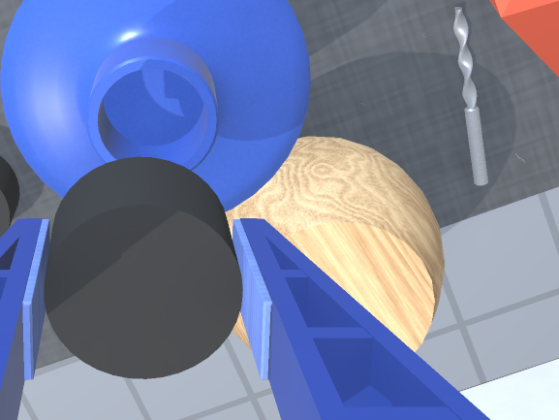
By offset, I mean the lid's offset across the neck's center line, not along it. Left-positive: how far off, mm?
1.0 mm
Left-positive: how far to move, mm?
-1.0 mm
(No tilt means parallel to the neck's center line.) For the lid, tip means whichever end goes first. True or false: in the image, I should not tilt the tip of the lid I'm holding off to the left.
True
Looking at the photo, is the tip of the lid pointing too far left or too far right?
It's pointing too far left.
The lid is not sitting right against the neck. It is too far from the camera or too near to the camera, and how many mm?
Too far from the camera, by 15.9 mm.
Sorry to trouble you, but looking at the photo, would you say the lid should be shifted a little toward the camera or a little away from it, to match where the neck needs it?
toward
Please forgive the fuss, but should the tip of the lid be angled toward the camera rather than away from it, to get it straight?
No
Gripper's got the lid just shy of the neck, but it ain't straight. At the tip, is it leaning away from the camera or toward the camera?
Toward
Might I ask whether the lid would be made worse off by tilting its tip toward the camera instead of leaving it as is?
Yes
